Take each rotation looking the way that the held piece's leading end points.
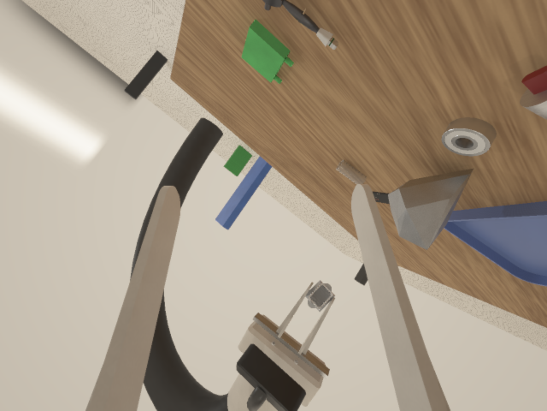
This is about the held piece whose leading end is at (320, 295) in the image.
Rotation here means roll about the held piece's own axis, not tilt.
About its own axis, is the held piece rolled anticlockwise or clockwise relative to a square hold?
anticlockwise
